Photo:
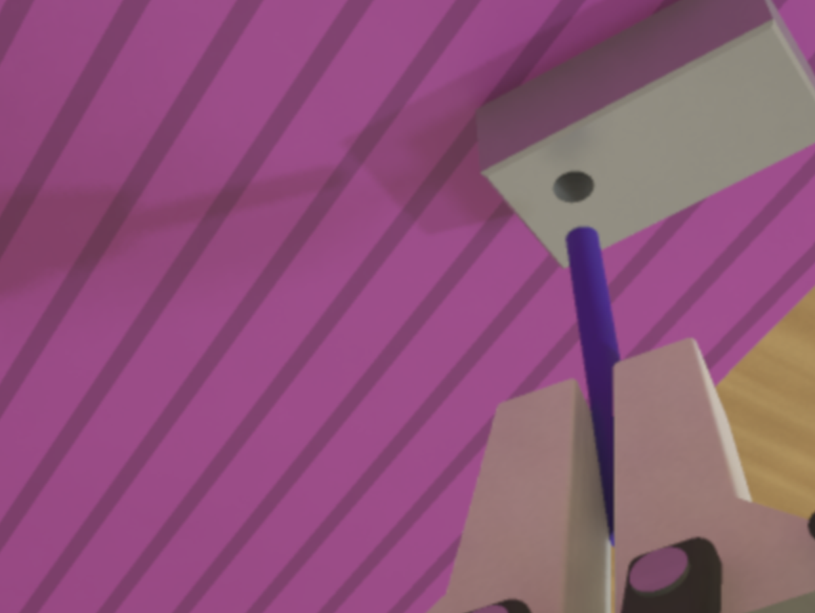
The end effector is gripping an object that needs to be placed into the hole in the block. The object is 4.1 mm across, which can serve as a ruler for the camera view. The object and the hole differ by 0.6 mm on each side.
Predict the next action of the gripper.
It's lined up and straight, so slide it straight in.

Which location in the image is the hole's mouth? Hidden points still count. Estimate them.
[573, 187]

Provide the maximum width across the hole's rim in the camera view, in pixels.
42 px

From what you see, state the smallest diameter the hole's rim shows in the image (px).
32 px

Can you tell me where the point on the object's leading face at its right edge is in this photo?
[598, 235]

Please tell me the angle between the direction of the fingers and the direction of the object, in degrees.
21°

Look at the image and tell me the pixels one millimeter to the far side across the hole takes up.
5.9

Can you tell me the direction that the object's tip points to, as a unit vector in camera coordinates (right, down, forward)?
[-0.13, -0.57, 0.81]

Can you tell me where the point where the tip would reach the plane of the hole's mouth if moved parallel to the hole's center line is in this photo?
[573, 187]
